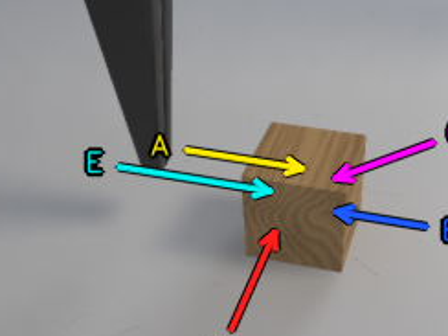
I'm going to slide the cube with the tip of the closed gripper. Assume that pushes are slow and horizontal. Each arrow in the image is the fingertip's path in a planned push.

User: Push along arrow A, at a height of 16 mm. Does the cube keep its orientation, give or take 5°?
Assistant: No.
